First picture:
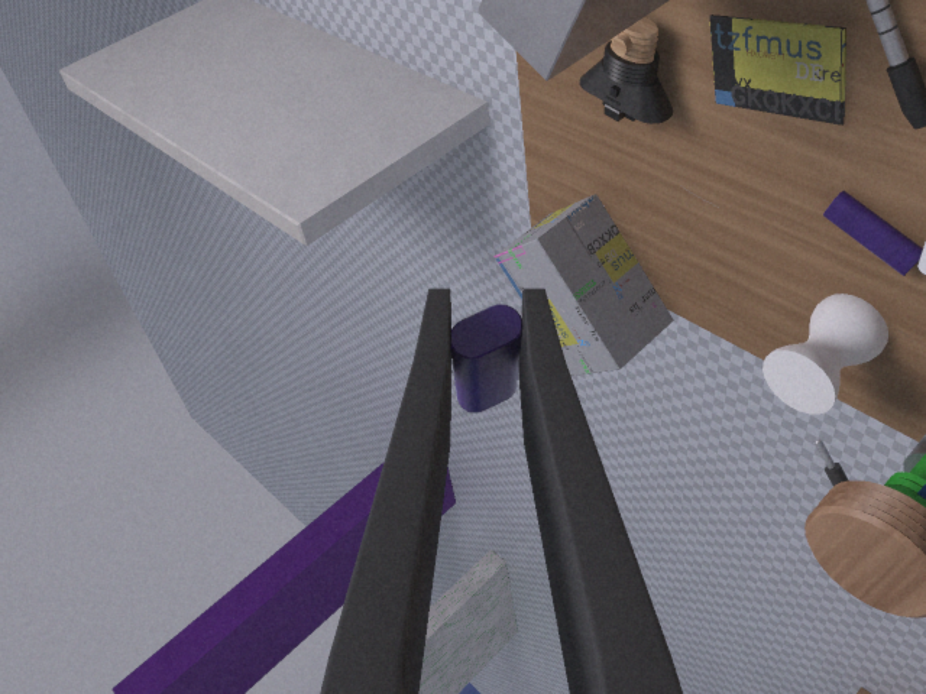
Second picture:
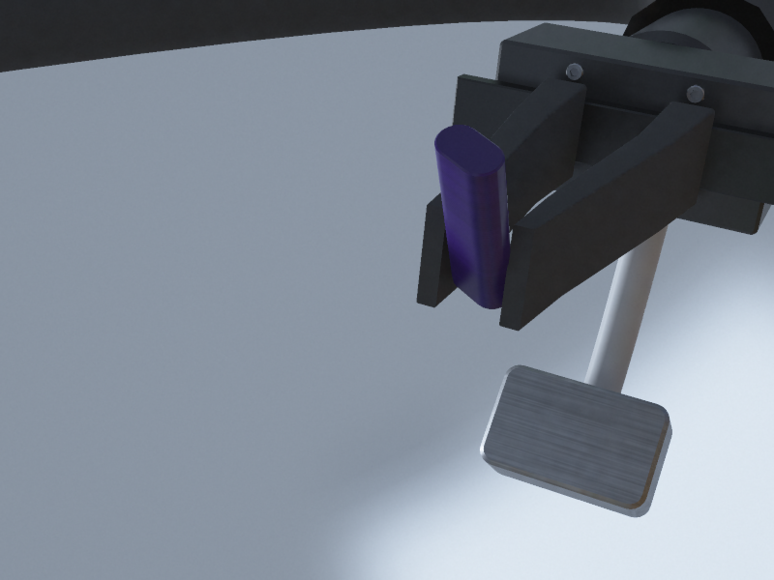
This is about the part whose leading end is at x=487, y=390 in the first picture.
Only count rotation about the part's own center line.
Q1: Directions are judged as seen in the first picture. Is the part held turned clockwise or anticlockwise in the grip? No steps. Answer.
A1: anticlockwise

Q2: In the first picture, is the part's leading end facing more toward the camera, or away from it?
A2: away
